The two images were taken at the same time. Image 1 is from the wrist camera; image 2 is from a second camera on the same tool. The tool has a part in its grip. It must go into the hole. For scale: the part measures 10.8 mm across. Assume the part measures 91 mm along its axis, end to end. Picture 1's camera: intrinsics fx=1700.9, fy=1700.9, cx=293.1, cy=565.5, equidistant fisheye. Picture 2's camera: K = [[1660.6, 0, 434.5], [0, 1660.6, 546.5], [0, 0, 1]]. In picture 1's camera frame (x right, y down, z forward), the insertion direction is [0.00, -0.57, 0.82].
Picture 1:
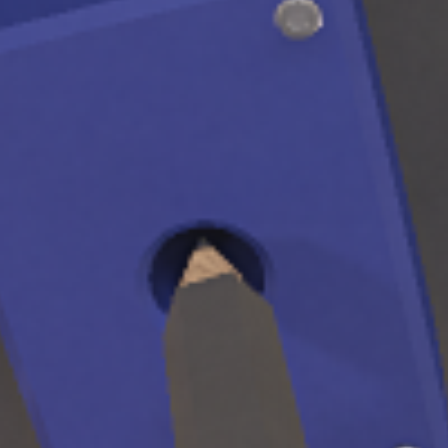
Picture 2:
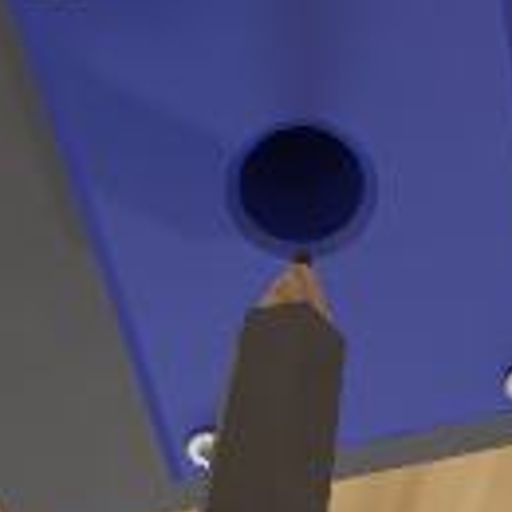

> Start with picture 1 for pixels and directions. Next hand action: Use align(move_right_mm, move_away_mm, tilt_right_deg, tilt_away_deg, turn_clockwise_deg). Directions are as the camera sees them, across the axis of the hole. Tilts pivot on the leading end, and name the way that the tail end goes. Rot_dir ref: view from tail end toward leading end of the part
align(0.8, 5.7, -7, 1, 0)
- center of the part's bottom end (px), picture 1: (203, 244)
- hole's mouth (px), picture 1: (206, 284)
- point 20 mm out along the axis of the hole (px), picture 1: (196, 373)
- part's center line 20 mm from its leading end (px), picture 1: (218, 332)
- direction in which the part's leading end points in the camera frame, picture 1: [-0.12, -0.58, 0.81]
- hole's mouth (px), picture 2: (301, 191)
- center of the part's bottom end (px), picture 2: (303, 256)
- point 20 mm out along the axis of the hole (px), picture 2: (312, 293)
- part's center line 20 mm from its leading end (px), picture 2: (286, 362)
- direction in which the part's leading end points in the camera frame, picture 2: [0.01, -0.61, 0.79]
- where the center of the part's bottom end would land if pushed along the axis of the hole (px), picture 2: (302, 244)
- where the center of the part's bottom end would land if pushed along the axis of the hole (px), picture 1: (204, 235)
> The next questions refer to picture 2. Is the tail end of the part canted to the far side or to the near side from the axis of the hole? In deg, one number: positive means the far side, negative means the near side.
-1.0
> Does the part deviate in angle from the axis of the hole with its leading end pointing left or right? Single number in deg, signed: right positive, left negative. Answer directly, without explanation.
6.9
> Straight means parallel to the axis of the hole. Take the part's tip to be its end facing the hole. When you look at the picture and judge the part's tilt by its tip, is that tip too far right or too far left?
The tip is too far right.
